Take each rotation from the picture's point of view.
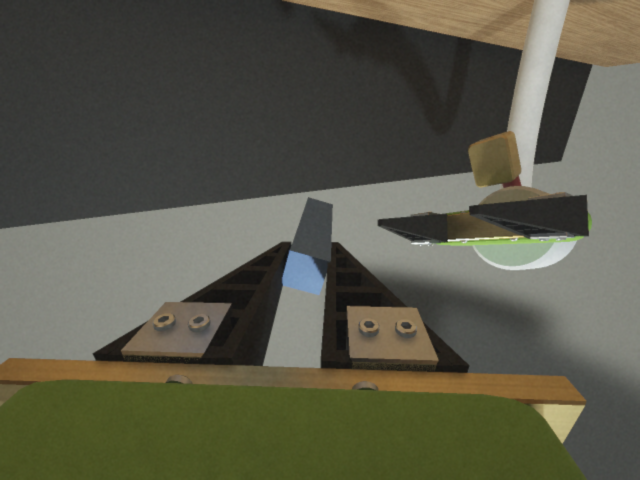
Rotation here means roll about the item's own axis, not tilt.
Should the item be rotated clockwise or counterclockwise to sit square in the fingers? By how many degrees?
16° counterclockwise
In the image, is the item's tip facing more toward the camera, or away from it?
Away
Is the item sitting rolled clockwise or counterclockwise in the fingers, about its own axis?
Clockwise
